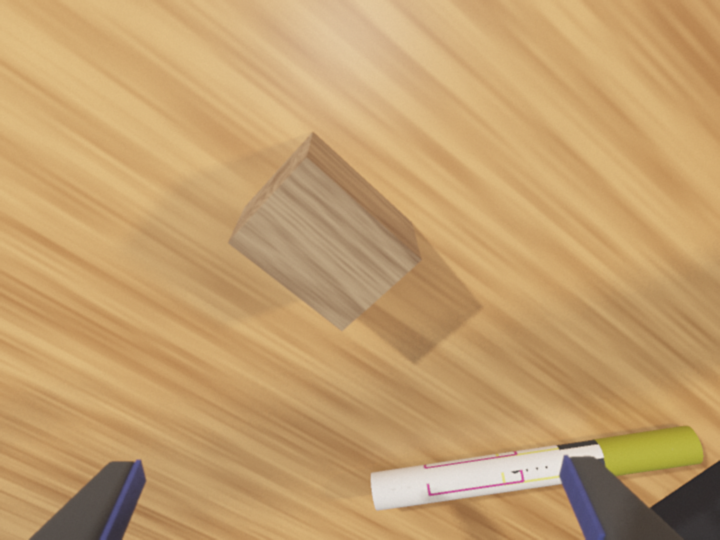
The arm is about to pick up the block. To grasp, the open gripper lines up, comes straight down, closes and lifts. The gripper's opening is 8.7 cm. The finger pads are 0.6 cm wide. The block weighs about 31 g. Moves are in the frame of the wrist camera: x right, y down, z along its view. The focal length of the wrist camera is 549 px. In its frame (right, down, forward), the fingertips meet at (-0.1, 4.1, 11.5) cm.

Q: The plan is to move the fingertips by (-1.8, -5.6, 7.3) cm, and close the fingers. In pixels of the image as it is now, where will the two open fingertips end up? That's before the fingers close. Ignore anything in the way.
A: (176, 227) and (430, 226)

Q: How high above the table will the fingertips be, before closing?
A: 0.8 cm

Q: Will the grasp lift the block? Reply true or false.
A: true
